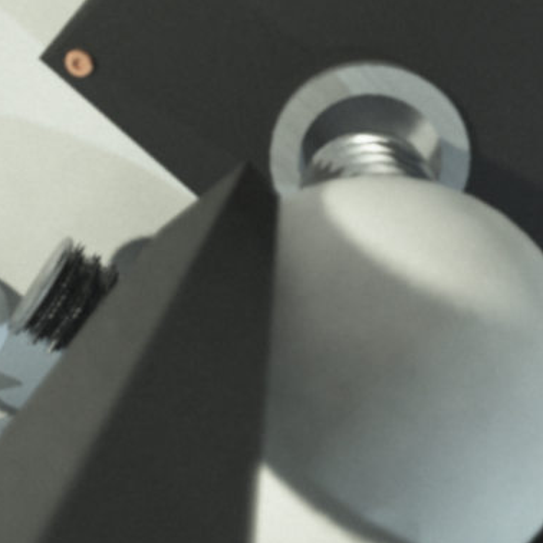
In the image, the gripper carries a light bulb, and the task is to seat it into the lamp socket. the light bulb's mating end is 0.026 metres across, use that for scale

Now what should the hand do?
Move the light bulb 0.6 mm right and 2.2 mm toward the camera. Then slide it straight in.
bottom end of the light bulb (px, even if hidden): (368, 194)
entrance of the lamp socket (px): (370, 163)
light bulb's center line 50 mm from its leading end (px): (376, 350)
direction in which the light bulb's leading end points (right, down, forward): [-0.03, -0.55, 0.84]
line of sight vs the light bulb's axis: 25°
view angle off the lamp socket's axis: 24°
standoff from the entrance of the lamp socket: 9.1 mm
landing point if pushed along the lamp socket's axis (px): (367, 174)
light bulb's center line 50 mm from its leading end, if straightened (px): (376, 350)
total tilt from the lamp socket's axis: 0°
